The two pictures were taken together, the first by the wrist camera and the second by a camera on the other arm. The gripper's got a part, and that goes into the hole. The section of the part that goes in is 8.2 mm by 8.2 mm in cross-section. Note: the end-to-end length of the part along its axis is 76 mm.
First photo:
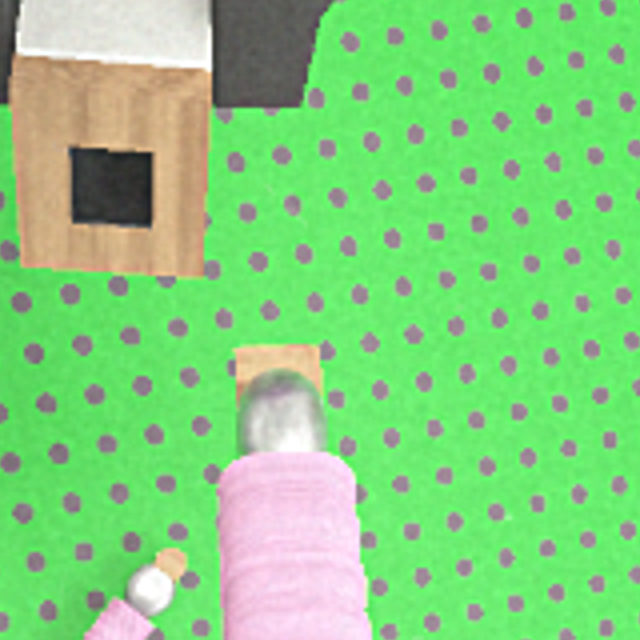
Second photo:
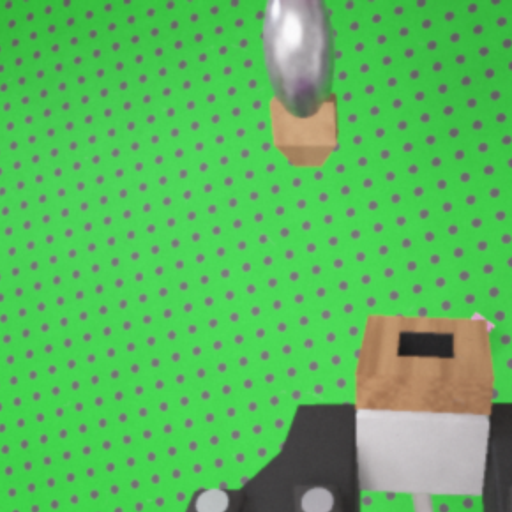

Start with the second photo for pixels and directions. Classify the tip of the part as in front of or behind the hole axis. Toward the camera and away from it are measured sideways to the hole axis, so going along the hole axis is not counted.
Behind
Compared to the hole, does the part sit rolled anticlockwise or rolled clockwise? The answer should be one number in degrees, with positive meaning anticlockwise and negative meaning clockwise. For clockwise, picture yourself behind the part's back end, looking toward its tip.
5
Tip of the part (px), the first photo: [275, 360]
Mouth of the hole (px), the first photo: [111, 188]
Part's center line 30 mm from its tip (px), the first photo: [290, 573]
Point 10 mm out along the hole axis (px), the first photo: [108, 243]
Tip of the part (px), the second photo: [309, 163]
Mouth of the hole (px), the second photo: [426, 344]
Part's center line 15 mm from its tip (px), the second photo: [300, 41]
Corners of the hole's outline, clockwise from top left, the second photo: [400, 331], [452, 333], [452, 357], [398, 355]
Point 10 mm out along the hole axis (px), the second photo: [428, 286]
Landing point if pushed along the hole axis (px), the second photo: [319, 339]
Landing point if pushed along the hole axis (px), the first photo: [270, 201]
